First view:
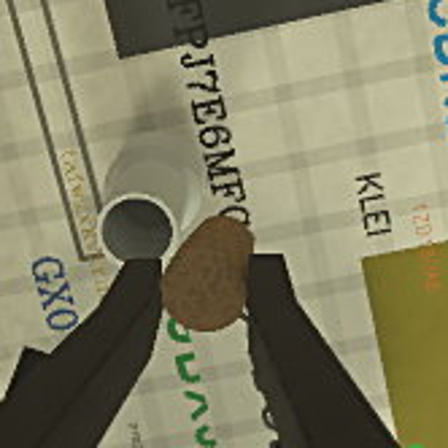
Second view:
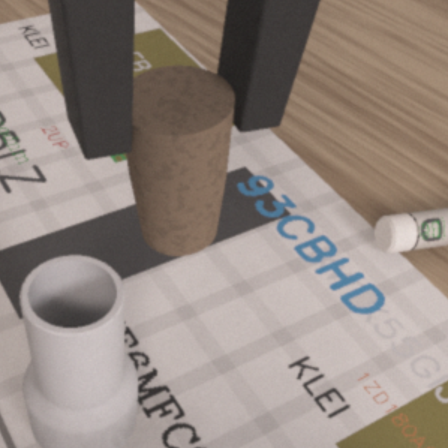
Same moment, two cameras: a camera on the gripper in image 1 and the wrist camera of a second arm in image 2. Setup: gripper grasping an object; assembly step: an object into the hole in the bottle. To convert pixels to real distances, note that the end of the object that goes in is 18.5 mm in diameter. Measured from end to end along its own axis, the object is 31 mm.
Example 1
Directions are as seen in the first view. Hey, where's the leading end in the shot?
(222,244)

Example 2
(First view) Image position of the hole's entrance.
(136,231)

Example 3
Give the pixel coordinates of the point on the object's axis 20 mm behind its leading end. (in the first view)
(210,273)

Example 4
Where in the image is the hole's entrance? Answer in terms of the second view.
(72,292)

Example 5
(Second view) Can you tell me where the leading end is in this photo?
(179,227)

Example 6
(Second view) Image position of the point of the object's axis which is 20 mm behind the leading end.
(177,150)

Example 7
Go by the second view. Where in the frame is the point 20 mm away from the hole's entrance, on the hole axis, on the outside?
(66,225)

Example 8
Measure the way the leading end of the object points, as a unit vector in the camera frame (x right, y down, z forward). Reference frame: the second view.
[0.04, 0.58, 0.81]

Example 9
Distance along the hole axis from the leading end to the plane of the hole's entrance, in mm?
12.7 mm

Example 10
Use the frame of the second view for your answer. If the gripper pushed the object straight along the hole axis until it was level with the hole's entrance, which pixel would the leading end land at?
(174,268)

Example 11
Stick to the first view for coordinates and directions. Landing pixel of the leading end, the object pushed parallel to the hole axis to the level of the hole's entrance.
(224,228)

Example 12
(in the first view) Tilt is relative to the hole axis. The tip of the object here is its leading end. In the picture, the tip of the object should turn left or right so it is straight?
left

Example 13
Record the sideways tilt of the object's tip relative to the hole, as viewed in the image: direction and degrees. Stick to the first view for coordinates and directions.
Right, 6°

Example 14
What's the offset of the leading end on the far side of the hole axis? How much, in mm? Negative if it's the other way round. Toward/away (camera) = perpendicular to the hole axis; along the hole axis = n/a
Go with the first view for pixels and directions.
-7.2

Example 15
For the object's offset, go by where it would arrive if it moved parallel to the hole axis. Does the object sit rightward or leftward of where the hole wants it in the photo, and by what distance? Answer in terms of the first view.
Rightward, 22.5 mm

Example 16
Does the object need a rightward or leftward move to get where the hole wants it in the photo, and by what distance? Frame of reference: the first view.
Leftward, 22.5 mm
